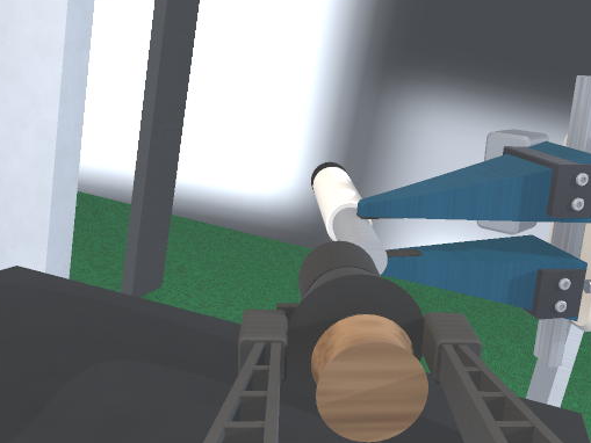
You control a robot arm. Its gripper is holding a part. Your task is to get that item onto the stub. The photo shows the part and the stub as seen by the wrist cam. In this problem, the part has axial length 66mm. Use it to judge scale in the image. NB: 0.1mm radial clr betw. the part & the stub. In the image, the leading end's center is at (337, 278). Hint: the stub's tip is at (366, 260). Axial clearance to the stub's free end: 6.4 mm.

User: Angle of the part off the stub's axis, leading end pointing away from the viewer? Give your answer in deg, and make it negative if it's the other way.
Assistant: -0.6
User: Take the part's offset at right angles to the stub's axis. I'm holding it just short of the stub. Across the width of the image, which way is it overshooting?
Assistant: To the left.
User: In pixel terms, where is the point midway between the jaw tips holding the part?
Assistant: (355, 331)
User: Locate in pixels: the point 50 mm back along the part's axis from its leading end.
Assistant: (361, 356)
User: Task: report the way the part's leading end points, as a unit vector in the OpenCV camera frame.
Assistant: [-0.15, -0.38, 0.91]
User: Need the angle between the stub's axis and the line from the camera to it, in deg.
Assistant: 19.3 degrees
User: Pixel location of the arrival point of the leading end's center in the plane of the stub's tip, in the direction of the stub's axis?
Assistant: (335, 271)
